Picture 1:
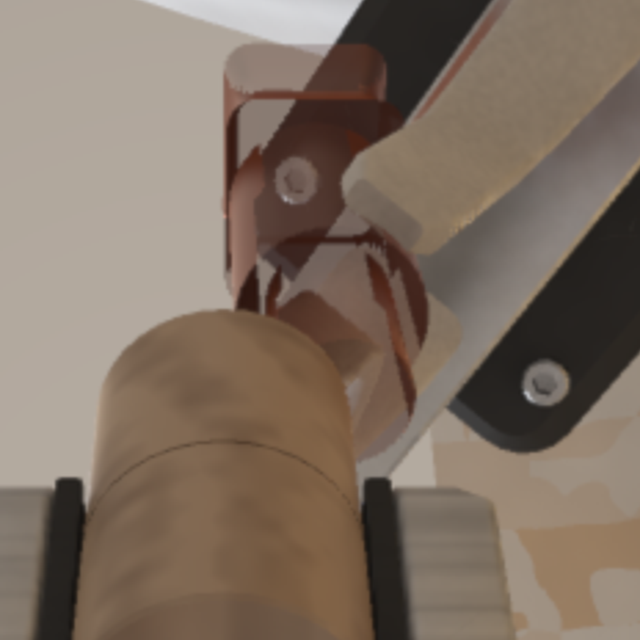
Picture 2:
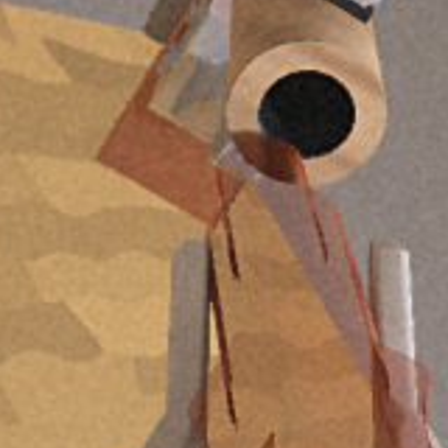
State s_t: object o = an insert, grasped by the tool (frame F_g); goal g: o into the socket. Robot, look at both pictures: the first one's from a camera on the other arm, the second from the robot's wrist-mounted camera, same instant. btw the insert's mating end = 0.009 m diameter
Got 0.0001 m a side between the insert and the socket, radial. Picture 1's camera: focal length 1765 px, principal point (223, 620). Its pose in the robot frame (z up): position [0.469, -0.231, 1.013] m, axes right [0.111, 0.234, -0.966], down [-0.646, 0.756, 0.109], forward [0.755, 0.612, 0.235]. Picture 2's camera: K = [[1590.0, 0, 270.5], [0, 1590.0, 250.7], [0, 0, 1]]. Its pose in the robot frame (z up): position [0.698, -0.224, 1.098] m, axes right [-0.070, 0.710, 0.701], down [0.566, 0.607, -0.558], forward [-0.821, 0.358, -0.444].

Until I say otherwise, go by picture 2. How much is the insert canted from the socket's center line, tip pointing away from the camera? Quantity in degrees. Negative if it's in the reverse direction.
-3
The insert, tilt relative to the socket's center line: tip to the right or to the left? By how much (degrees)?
Left, 6 deg
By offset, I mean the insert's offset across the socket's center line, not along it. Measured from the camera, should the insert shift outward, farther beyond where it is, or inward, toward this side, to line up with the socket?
Inward
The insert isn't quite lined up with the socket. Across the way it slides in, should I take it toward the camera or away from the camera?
toward
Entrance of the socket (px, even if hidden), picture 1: (223, 421)
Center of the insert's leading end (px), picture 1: (344, 402)
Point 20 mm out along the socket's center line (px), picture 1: (223, 269)
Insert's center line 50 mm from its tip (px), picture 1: (304, 153)
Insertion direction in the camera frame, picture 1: [0.00, 0.63, -0.78]
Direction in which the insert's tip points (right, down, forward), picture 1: [0.01, 0.53, -0.84]
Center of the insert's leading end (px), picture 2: (260, 173)
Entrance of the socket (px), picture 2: (306, 115)
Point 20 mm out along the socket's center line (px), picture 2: (313, 211)
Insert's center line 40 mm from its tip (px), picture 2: (315, 422)
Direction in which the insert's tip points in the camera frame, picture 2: [-0.12, -0.54, 0.83]
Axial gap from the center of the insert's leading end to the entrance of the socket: 0.8 mm
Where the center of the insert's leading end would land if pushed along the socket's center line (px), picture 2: (260, 169)
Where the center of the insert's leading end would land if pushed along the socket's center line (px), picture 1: (345, 409)
